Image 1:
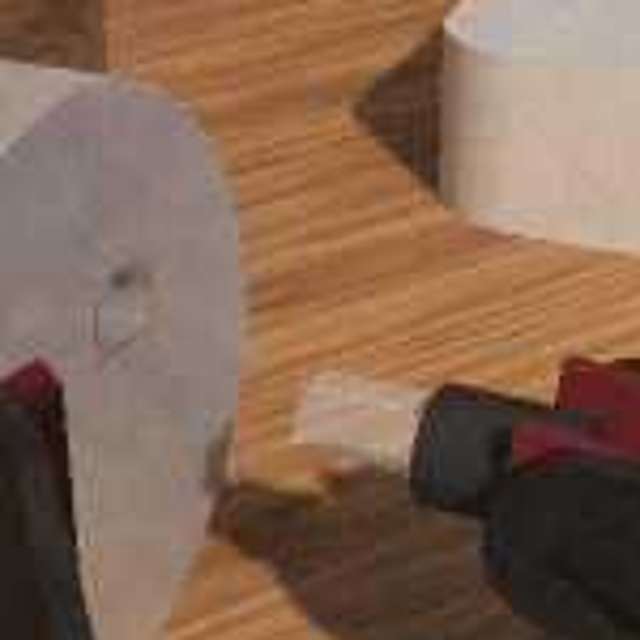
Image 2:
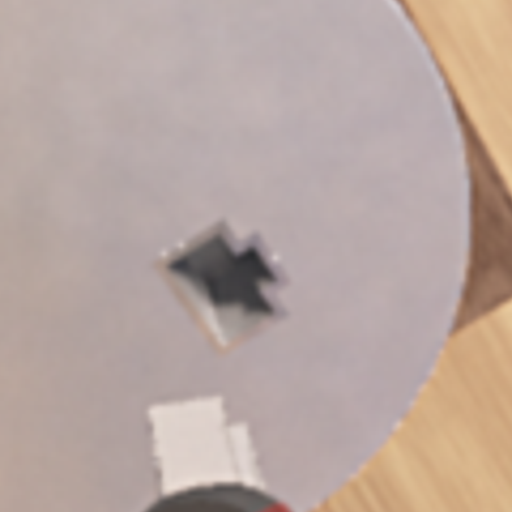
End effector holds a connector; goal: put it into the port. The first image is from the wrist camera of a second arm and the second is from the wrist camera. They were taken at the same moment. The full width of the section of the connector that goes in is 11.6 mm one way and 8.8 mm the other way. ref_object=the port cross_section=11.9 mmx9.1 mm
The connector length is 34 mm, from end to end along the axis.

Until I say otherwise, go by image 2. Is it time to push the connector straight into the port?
Not yet. Roll the connector 27° counterclockwise, as seen from its back end. Move the connector 7 mm right and 3 mm to the near side. Then push it straight in.
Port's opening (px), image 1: [124, 314]
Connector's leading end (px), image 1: [314, 414]
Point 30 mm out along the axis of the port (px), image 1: [349, 364]
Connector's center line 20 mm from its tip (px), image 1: [473, 452]
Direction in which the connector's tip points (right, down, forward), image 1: [-0.84, -0.21, 0.50]
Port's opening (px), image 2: [221, 289]
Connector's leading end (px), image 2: [190, 452]
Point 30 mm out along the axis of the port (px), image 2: [266, 434]
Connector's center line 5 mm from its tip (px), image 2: [196, 481]
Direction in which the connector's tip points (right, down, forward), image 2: [-0.10, -0.50, 0.86]
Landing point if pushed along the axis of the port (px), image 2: [163, 327]
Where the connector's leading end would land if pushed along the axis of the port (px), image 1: [127, 370]
